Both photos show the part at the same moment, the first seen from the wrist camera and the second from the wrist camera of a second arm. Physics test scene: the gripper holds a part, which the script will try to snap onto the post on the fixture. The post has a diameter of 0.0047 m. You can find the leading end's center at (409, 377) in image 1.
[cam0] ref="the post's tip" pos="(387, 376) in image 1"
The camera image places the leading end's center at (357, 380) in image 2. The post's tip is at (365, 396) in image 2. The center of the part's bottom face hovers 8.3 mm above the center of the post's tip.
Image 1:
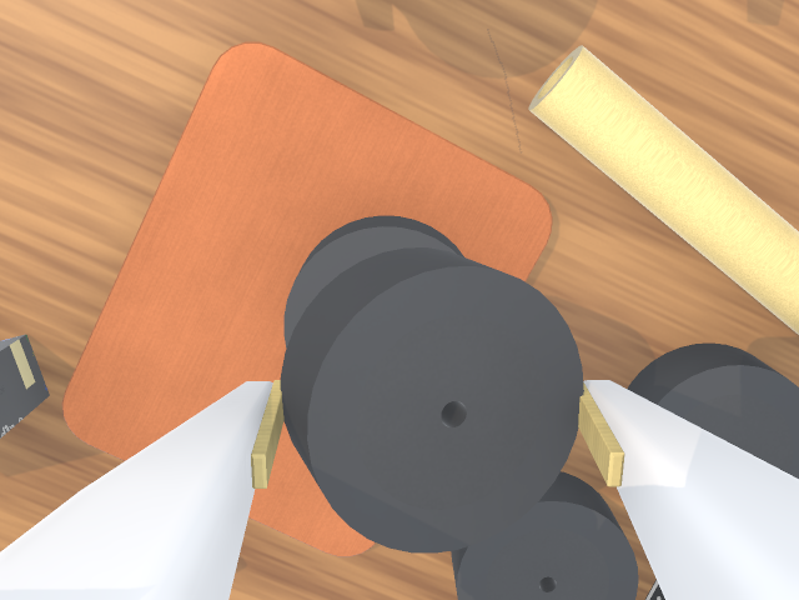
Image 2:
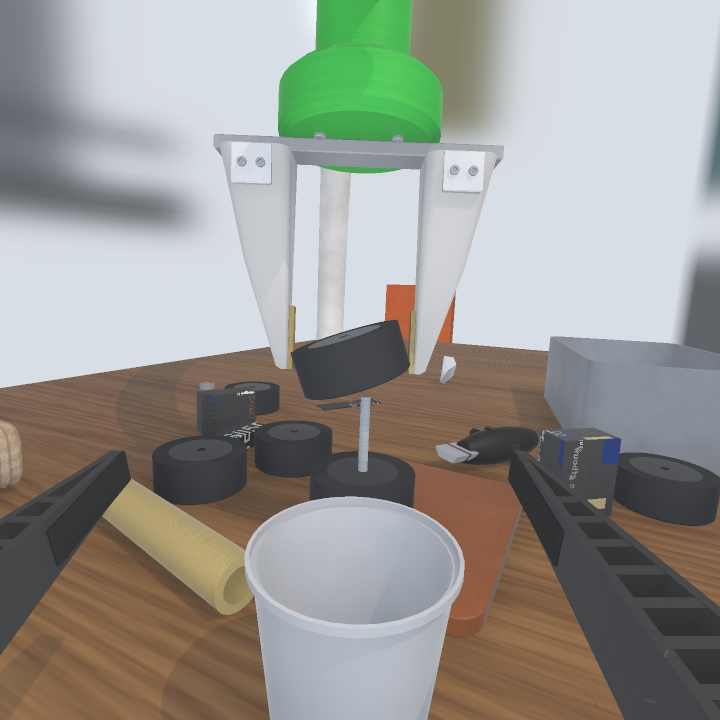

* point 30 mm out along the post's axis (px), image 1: (388, 433)
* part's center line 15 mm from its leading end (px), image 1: (438, 401)
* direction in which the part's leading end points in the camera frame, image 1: [-0.34, -0.21, 0.92]
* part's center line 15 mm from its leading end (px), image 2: (348, 350)
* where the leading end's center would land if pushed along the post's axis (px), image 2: (356, 397)
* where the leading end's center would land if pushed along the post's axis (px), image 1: (408, 364)
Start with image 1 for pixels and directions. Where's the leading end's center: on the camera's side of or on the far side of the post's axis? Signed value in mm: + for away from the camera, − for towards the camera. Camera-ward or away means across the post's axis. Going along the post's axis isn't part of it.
-2
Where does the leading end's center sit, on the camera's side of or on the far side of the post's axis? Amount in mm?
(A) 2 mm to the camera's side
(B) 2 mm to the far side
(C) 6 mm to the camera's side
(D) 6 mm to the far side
A
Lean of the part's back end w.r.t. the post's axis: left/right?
right
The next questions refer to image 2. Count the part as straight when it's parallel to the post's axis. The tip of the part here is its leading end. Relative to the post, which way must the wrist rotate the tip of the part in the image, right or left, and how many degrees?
Left, 19 degrees
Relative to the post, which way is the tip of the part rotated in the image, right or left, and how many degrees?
Right, 19 degrees
